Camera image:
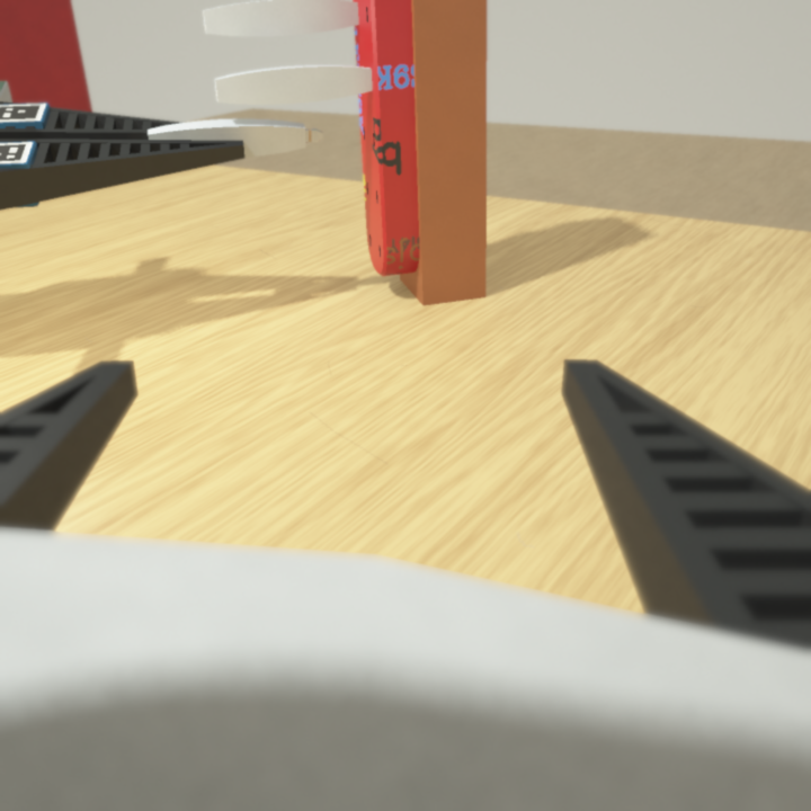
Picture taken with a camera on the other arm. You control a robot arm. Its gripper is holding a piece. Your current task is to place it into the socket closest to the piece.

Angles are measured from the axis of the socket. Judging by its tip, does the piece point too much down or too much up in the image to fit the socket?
down
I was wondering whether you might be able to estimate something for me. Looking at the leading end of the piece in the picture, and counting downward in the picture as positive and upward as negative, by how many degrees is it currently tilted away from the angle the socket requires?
+2.5°
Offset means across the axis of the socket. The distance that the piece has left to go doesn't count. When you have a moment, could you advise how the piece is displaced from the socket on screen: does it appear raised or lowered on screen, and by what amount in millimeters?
Raised, 3.0 mm
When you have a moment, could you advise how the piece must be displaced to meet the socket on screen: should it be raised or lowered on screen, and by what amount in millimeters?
Lowered, 3.0 mm
